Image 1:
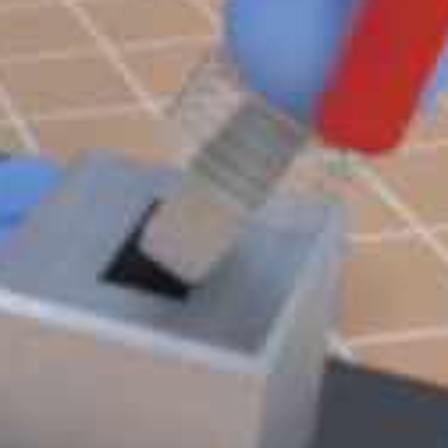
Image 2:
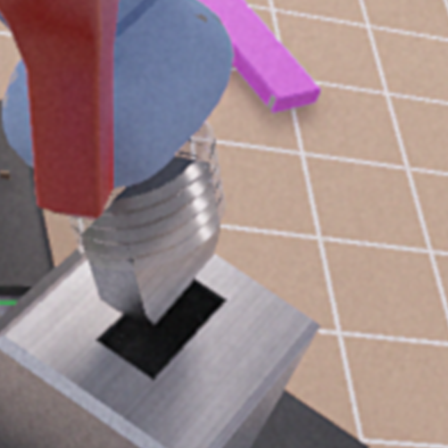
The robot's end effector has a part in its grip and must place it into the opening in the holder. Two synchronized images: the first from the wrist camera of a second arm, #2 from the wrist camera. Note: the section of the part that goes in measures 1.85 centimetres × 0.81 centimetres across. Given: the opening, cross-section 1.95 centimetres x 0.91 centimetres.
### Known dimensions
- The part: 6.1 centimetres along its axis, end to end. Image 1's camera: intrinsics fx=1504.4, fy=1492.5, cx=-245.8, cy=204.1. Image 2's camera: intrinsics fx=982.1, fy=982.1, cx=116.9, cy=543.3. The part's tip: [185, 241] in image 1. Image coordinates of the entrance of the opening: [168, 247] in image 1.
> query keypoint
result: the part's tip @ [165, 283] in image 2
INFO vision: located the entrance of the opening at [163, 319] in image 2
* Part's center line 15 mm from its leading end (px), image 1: [260, 139]
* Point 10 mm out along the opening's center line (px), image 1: [176, 171]
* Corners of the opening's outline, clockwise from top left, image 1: [157, 199], [232, 216], [182, 299], [101, 279]
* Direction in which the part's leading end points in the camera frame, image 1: [-0.37, 0.74, 0.55]
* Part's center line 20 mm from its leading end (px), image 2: [135, 159]
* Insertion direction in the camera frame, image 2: [-0.21, 0.47, 0.86]
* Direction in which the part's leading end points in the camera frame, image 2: [0.23, 0.57, 0.79]
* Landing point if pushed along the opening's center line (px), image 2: [160, 298]
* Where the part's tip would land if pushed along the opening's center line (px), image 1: [183, 265]
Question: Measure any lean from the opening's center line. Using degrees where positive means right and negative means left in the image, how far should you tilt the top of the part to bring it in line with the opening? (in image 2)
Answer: 26°
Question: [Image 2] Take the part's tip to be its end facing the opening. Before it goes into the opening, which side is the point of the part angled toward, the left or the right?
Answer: It's angled toward the right.
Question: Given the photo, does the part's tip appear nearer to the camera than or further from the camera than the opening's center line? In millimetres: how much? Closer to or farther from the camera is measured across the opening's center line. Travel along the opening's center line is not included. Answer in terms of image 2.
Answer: 3.6 mm further
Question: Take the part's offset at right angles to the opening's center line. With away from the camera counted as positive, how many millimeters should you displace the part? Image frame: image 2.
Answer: -3.6 mm
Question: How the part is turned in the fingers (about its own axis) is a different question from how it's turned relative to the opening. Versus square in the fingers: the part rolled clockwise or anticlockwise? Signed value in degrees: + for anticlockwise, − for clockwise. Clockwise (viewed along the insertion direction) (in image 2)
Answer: -20
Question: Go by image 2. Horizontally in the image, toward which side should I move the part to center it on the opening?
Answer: The right.
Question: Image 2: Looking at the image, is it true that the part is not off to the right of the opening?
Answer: Yes
